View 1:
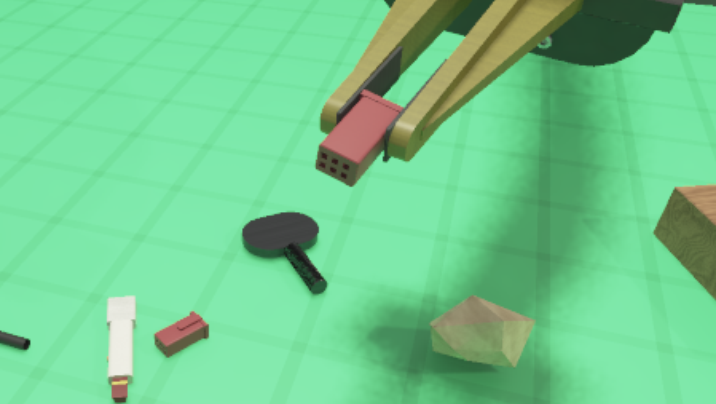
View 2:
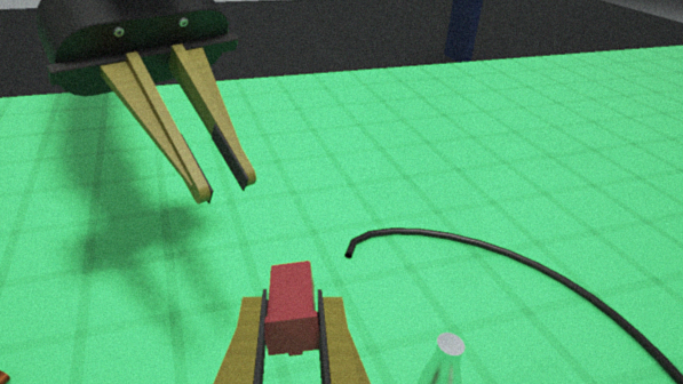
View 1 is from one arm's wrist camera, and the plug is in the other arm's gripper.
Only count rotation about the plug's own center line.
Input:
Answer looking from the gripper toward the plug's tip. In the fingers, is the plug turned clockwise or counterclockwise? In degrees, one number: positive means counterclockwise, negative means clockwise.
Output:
9
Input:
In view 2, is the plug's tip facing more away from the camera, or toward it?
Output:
away
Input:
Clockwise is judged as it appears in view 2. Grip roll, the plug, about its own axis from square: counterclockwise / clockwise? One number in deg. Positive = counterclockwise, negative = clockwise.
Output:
9
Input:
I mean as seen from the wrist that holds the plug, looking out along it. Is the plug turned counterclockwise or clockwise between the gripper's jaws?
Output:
counterclockwise
